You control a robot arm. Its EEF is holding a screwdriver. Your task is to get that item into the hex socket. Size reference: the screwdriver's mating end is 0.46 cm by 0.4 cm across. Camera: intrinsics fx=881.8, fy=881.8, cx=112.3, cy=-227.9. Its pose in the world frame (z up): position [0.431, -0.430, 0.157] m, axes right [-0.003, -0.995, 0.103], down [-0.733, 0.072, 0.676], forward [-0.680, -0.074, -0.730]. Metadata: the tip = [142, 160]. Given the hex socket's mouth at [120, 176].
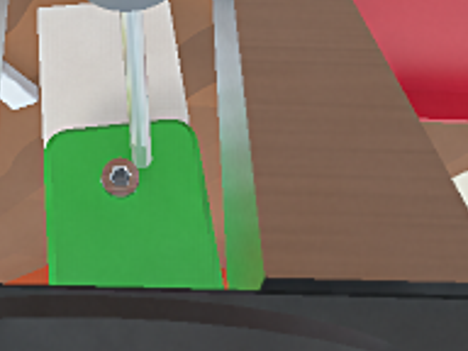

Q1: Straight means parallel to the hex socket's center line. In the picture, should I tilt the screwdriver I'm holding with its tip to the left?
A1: Yes
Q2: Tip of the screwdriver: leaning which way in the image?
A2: Right
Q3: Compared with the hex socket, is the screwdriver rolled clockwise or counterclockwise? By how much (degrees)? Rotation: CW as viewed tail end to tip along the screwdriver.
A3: Can't tell exactly from this view: somewhere between 14° clockwise and 18° counterclockwise. I'd look again from closer, or from another side.
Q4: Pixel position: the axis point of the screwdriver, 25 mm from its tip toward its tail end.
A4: [137, 99]
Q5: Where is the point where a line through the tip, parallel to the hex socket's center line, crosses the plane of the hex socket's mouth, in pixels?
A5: [140, 202]
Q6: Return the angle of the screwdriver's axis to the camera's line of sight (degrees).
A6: 29
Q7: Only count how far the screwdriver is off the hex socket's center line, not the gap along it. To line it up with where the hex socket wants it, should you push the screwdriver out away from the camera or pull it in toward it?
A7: Push out
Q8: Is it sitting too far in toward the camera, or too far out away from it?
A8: Too far in toward the camera
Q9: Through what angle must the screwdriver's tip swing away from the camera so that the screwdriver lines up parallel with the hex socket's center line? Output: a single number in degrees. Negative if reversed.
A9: 6
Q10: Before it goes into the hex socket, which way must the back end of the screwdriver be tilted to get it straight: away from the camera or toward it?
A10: The back end must be tilted 6° toward the camera.
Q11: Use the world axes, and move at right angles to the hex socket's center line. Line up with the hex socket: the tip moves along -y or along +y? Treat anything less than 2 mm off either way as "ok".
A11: +y
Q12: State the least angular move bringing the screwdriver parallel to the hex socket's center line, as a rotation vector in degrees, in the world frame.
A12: [0, -6, -3]
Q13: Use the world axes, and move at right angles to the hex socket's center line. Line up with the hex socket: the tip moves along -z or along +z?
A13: -z
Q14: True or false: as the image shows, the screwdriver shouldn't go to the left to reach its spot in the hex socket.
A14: False
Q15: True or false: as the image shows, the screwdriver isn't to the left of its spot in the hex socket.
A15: True
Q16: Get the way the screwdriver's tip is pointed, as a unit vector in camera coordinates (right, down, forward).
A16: [0.06, 0.80, 0.60]
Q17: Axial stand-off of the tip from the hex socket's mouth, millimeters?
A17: 24.2 mm
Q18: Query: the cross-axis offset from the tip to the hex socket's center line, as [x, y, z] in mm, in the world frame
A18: [0.0, 4.3, -6.8]
